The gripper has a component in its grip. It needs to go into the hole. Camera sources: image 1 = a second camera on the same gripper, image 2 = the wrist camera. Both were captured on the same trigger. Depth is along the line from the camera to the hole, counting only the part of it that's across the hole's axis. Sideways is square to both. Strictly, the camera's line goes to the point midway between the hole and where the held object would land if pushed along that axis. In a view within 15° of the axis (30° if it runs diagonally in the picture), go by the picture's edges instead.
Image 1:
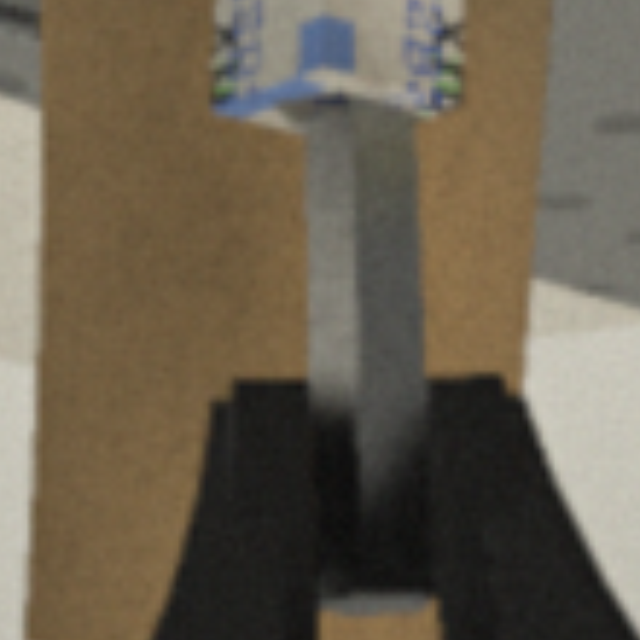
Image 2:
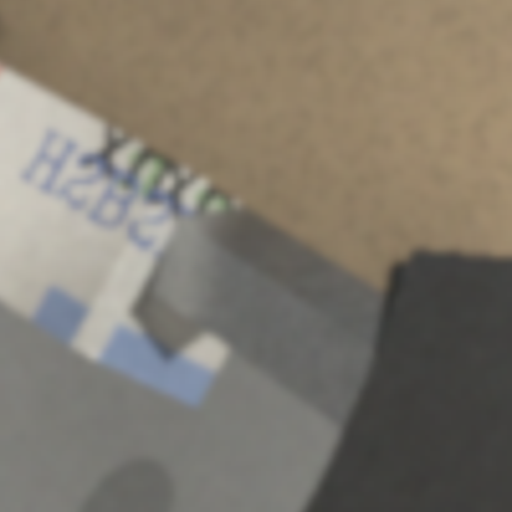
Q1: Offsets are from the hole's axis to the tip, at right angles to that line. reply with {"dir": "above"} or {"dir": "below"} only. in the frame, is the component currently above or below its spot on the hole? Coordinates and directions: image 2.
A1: {"dir": "above"}
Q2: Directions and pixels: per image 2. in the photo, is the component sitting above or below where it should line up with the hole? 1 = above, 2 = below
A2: 1
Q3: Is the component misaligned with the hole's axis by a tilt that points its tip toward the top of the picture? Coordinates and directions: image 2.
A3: yes
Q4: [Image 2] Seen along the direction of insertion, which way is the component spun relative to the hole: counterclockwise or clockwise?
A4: It's spun counterclockwise.
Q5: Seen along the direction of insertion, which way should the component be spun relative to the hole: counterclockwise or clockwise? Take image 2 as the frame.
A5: It should be spun clockwise.
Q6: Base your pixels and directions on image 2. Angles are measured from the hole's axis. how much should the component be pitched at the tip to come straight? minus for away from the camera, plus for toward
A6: +8°
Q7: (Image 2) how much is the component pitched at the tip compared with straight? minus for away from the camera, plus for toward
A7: -8°
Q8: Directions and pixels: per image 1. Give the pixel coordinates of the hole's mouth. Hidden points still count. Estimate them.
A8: (335, 111)
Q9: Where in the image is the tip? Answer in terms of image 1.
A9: (364, 123)
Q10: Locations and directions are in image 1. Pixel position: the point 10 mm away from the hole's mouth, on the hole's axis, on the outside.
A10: (331, 214)
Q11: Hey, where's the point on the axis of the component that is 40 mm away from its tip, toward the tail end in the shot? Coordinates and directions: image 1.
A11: (374, 541)
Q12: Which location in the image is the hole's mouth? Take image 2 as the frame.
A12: (188, 291)
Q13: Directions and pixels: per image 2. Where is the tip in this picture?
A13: (206, 261)
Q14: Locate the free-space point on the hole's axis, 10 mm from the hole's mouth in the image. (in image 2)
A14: (275, 341)
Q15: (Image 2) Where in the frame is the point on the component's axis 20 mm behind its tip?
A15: (360, 364)
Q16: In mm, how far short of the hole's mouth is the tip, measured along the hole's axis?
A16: 0.8 mm
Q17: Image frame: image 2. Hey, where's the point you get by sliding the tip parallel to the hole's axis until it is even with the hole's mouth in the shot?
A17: (199, 257)
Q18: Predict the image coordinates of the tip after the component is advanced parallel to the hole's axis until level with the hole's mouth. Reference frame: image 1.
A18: (364, 115)
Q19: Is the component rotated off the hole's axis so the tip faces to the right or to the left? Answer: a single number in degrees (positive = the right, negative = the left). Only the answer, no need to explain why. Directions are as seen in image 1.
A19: -3
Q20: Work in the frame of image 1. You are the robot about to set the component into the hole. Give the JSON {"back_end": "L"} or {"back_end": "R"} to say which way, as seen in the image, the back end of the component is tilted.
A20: {"back_end": "R"}
